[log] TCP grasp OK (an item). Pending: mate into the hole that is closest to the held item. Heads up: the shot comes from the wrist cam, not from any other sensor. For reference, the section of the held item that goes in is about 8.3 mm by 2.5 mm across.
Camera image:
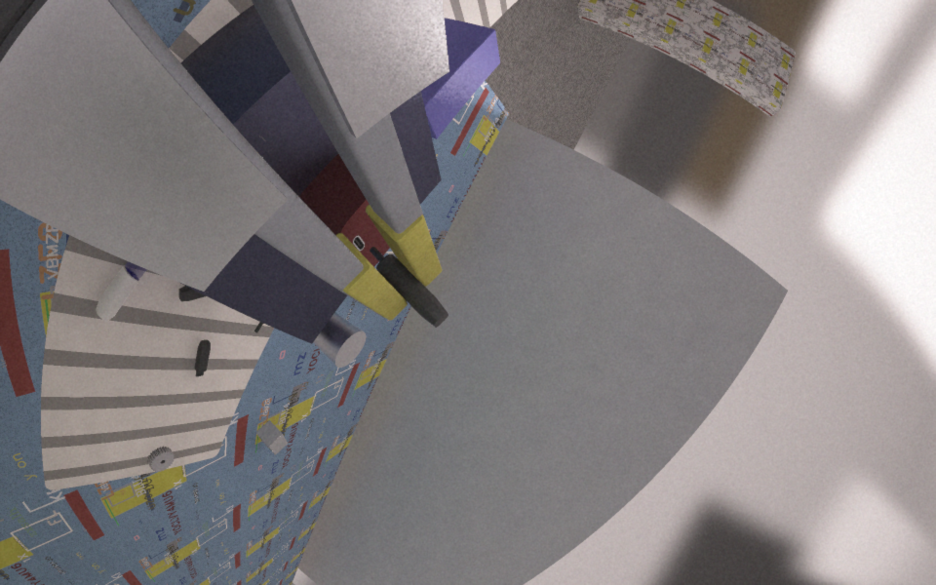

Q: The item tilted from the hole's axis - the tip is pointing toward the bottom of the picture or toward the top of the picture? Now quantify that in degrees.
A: up, 11°
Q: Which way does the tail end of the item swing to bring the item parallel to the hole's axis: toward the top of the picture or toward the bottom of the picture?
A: up
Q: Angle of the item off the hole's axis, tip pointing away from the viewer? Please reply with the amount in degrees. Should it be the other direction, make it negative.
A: -4
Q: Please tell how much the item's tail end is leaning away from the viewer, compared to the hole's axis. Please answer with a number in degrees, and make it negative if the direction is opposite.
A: 4
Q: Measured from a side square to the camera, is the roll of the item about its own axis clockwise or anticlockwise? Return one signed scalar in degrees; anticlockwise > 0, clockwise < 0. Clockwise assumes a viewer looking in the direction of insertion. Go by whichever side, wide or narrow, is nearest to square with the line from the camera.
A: -2
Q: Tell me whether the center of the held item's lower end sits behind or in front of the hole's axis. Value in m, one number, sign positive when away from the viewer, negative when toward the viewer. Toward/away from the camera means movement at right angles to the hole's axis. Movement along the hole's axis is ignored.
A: -0.0027
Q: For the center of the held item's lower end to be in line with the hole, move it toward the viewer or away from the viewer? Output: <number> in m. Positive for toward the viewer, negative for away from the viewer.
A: -0.0027
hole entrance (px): [358, 243]
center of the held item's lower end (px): [374, 251]
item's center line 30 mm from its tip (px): [429, 307]
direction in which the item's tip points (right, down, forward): [-0.71, -0.68, 0.19]
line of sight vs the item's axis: 64°
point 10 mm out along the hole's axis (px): [377, 255]
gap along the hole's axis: 0.0094 m
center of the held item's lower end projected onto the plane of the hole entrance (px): [356, 239]
